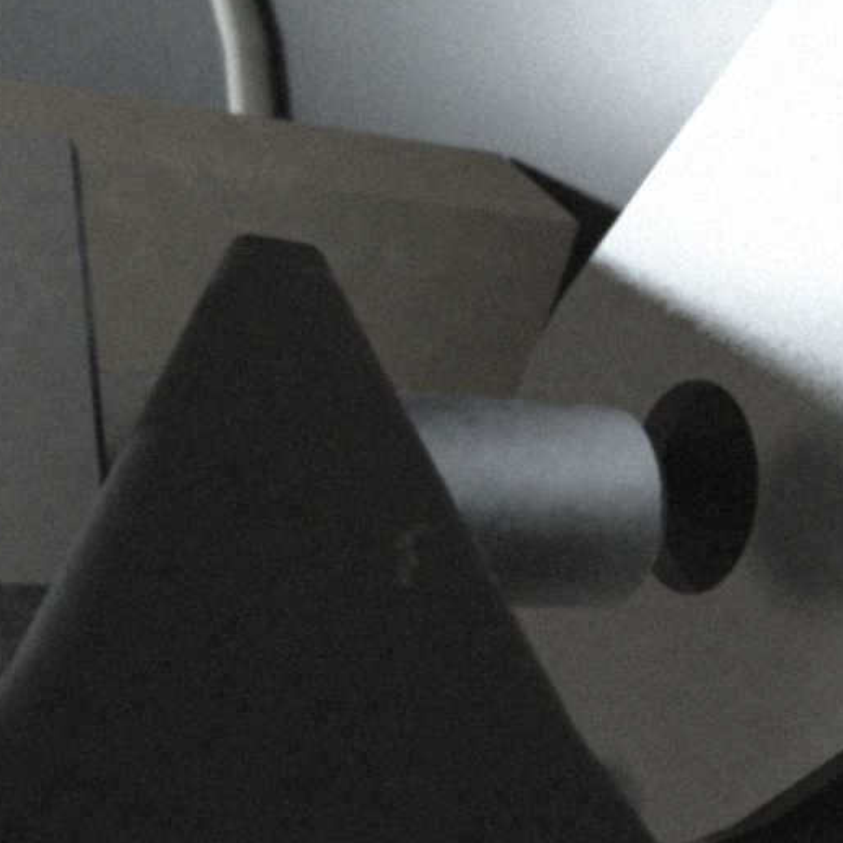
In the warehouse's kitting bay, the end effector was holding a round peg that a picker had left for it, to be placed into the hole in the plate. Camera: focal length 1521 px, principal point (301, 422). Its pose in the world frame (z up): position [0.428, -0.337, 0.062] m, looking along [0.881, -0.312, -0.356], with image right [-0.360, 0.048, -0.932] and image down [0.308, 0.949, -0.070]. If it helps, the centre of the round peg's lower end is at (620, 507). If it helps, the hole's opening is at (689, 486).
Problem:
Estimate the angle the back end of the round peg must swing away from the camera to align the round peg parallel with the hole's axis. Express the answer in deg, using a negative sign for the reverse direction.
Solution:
-1

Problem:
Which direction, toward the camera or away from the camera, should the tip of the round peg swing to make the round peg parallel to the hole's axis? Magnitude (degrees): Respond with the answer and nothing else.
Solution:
Away, 1 degree

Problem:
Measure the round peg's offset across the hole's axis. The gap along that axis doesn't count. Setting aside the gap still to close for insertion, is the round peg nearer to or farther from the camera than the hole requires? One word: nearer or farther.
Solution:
nearer

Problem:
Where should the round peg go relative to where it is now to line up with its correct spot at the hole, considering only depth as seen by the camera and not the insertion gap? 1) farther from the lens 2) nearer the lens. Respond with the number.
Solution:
1

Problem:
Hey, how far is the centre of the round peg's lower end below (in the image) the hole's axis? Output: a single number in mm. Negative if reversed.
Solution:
1

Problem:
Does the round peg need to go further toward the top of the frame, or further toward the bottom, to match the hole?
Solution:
Further toward the top

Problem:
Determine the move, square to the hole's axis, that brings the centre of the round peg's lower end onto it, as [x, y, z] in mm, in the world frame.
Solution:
[1.5, -1.9, 0.0]

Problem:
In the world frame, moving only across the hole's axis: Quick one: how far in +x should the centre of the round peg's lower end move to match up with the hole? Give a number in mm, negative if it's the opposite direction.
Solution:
2

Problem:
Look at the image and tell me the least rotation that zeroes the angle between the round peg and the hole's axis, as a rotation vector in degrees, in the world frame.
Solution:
[1, -1, 0]

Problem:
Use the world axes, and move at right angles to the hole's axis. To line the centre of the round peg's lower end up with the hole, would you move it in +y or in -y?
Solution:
-y

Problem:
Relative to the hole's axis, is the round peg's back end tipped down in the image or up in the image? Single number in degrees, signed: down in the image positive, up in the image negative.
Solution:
1

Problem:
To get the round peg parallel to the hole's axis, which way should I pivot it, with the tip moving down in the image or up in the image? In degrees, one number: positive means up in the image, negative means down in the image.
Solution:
-1
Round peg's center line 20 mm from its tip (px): (262, 492)
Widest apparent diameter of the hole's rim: 216 px
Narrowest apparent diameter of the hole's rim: 129 px
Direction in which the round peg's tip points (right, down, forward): [0.94, 0.06, 0.35]
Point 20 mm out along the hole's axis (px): (357, 464)
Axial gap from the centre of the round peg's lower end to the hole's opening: 6 mm
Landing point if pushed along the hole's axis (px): (710, 513)
